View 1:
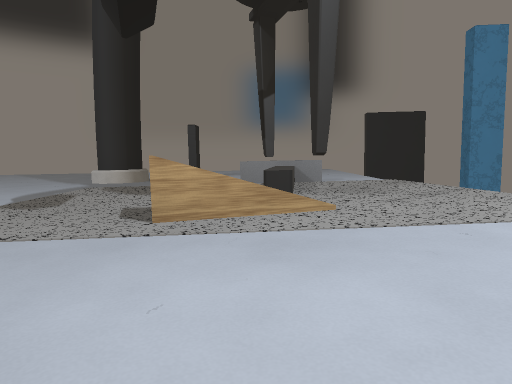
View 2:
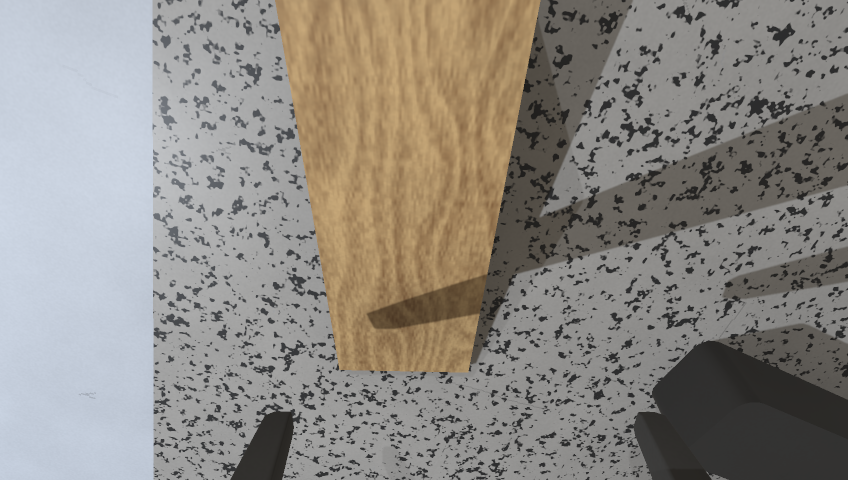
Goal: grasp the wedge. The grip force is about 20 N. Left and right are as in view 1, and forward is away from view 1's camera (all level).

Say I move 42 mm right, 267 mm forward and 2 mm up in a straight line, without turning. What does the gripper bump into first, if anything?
Nothing
